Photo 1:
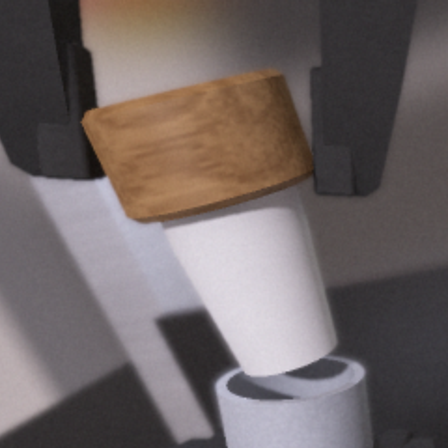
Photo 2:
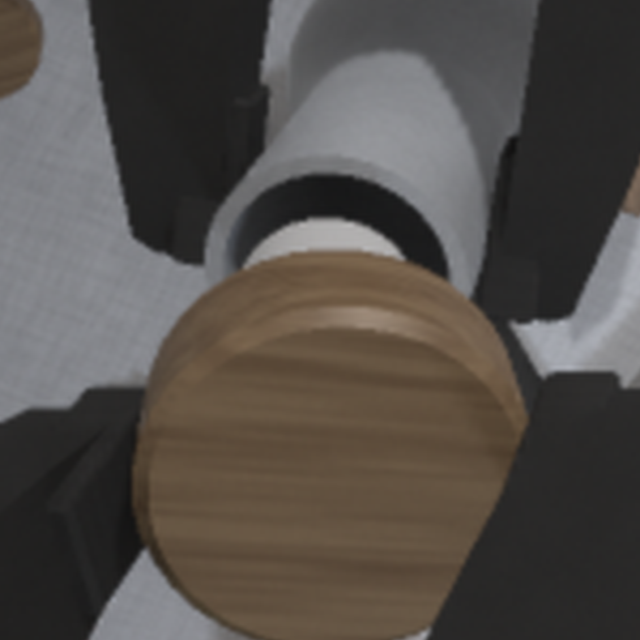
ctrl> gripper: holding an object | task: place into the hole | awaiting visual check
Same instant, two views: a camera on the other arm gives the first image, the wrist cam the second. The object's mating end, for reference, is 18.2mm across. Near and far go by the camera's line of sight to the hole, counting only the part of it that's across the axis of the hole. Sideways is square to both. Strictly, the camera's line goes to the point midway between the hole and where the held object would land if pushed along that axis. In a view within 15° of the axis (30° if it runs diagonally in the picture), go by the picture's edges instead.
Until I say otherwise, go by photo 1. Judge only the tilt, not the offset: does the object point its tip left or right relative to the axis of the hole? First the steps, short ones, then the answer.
Tip at (291, 355)
30 mm back along its center line: (207, 149)
If it were straight, that would be at (257, 142)
The difference has a component of 51.4 px left
At about 8.03 px/mm, that's 51.4 / 8.03 = 6.4 mm
Its rear end leans asin(6.4 / 30) = 12° that way, so its tip points right
Final answer: Right

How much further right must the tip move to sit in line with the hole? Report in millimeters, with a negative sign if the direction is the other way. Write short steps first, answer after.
Tip at (291, 355), hole at (291, 377)
Gap along the axis ≈ 3.2 mm
Pushed straight in, it lands at (294, 375)
Its miss has a component of 2.8 px right
Scale that way ≈ 6.94 px/mm
Offset = 2.8 / 6.94 = 0.4 mm
Final answer: -0.4

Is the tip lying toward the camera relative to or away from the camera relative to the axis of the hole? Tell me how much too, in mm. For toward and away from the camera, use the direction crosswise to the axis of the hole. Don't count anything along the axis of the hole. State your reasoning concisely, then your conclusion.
Photo 1: tip at (291, 355), hole at (291, 377)
Photo 2: tip at (328, 299), hole at (338, 277)
Let g be the gap along the axis, d the offset away from photo 1's camera, and s the offset to the right in photo 1
s ≈ 0.4 mm
In photo 1 it looks 3.3 mm out along the axis: 0.95 g + 0.32 d = 3.3
In photo 2 it looks 0.2 mm across the axis (right is positive): 0.63 d - 0.77 s = 0.2
Solving: g = 3.2 mm, d = 0.8 mm
Final answer: Away, 0.8 mm

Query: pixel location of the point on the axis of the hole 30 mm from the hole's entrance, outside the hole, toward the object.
(258, 168)

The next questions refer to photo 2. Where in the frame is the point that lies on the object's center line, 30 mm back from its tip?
(339, 446)

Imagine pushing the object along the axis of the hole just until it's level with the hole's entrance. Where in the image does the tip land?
(335, 286)

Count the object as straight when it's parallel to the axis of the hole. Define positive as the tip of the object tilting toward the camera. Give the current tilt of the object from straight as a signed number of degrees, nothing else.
-7

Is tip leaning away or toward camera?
away
